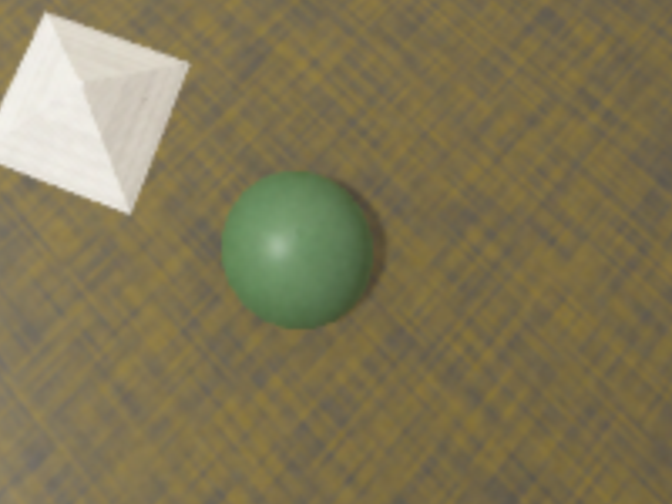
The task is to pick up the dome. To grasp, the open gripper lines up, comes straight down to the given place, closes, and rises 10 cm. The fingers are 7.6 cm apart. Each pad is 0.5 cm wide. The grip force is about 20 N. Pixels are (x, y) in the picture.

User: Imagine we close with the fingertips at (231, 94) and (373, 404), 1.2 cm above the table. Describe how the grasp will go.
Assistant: It slips out of the fingers as they lift.
